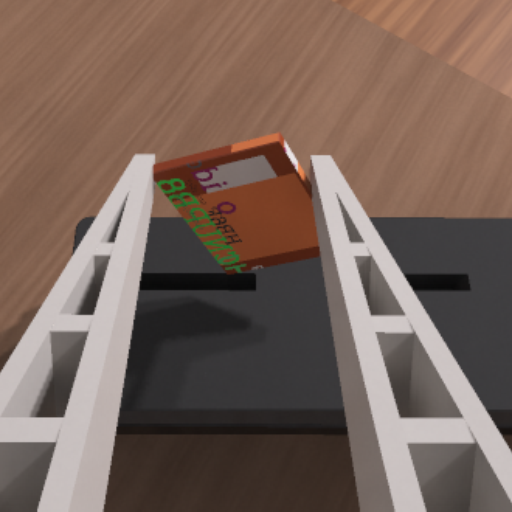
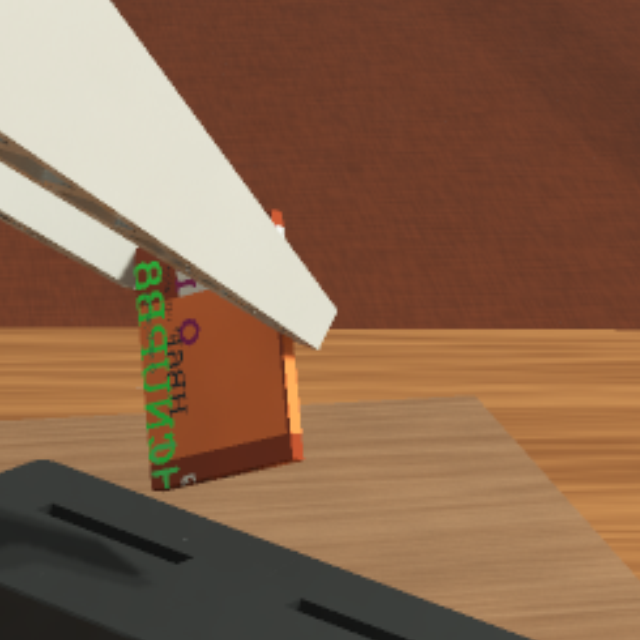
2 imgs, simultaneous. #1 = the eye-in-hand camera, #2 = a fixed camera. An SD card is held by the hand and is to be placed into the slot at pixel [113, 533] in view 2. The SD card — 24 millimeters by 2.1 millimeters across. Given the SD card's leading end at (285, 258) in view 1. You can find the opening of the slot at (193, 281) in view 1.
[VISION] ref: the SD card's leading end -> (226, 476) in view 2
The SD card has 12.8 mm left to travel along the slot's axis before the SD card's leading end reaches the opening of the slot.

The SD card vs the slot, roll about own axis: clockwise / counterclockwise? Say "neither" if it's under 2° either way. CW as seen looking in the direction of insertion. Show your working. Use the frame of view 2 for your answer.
Across its bottom, its midline runs from (157, 491) to (298, 460)
Matched to the slot, that would run from (157, 491) to (298, 460)
So it's rolled about 0°
Answer: neither

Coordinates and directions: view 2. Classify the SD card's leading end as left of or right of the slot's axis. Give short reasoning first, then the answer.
Bottom at (226, 476), slot at (113, 533)
Gap along the axis ≈ 12.8 mm
Pushed straight in, it lands at (222, 570)
Its miss has a component of 110.7 px right
Scale that way ≈ 7.79 px/mm
Offset = 110.7 / 7.79 = 14.2 mm
Answer: right

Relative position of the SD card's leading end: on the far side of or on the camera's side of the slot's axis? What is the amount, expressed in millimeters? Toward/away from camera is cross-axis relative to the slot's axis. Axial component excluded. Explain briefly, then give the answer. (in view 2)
View 2: bottom at (226, 476), slot at (113, 533)
View 1: bottom at (285, 258), slot at (193, 281)
Let g be the gap along the axis, d the offset away from view 2's camera, and s the offset to the right in view 2
s ≈ 14.2 mm
In view 2 it looks 7.5 mm out along the axis: 0.92 g + 0.39 d - 0.01 s = 7.5
In view 1 it looks 0.3 mm out along the axis: 0.23 g + 0.85 d + 0.47 s = 0.3
Solving: g = 13.0 mm, d = -11.0 mm
Answer: 11.0 mm to the camera's side

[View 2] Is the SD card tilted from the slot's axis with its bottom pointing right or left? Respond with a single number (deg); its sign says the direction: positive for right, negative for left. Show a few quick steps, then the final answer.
Bottom at (226, 476)
20 mm back along its center line: (213, 321)
If it were straight, that would be at (233, 326)
The difference has a component of 18.6 px left
At about 7.93 px/mm, that's 18.6 / 7.93 = 2.3 mm
Its upper end leans asin(2.3 / 20) = 7° that way, so its bottom points right
Answer: 7

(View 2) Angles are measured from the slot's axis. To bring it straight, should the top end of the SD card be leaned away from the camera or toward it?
Lean it 30 degrees toward the camera.
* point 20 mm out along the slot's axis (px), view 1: (188, 254)
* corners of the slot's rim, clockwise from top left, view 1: (131, 272), (255, 273), (255, 290), (130, 290)
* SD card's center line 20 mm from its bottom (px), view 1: (242, 195)
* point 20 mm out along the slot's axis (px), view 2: (118, 388)
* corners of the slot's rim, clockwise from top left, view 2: (34, 509), (52, 503), (193, 557), (176, 564)
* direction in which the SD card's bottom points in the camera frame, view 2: [0.09, 0.96, -0.26]
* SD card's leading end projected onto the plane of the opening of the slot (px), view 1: (282, 276)
